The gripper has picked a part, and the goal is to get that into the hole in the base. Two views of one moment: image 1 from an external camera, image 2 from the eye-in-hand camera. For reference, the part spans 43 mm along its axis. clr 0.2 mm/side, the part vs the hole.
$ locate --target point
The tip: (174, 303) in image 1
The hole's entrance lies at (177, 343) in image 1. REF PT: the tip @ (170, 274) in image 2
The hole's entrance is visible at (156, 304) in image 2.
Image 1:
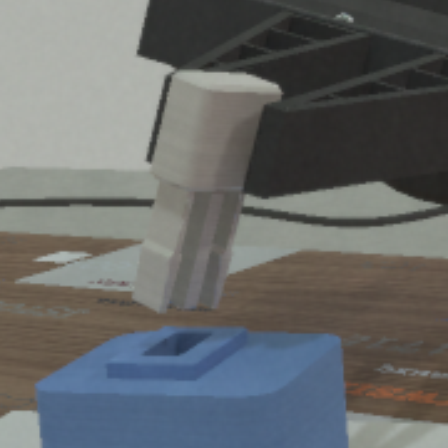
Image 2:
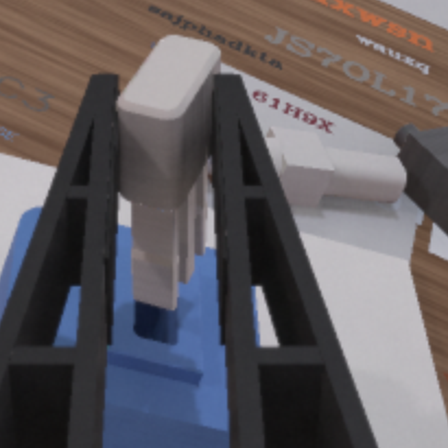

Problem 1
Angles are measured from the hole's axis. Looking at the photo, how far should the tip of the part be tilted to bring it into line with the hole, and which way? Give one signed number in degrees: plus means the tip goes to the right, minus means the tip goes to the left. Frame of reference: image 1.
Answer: 17.9°

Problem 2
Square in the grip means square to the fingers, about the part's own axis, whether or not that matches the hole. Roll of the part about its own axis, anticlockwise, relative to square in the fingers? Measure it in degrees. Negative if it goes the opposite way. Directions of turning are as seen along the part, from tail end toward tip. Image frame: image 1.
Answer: -21.3

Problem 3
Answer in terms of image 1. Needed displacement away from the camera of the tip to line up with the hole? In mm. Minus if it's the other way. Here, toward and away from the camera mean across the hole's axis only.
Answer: 0

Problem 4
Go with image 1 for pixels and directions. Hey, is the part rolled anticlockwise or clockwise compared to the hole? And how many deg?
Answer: clockwise, 21.0°

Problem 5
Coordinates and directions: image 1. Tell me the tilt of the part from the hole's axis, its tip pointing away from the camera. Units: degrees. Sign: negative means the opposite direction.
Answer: 5.1

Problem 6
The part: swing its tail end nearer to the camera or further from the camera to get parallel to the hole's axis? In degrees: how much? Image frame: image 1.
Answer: further, 5.1°
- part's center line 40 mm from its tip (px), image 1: (225, 94)
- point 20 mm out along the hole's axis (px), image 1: (168, 237)
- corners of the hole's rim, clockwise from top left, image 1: (138, 355), (176, 331), (215, 332), (179, 356)
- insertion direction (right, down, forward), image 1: [0.09, 0.98, 0.16]
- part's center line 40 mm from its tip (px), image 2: (170, 86)
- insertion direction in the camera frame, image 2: [-0.32, 0.82, 0.48]
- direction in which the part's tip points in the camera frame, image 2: [0.00, 0.84, 0.55]
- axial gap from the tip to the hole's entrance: 8 mm
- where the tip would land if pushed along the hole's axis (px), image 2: (156, 305)
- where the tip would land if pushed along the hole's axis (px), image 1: (178, 343)
